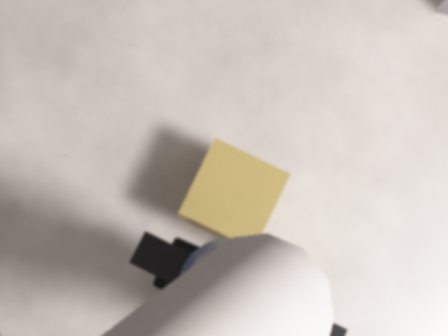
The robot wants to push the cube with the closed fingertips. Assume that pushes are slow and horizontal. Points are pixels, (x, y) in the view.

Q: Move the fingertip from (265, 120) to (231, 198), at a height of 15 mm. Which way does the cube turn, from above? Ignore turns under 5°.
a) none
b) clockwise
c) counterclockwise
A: a
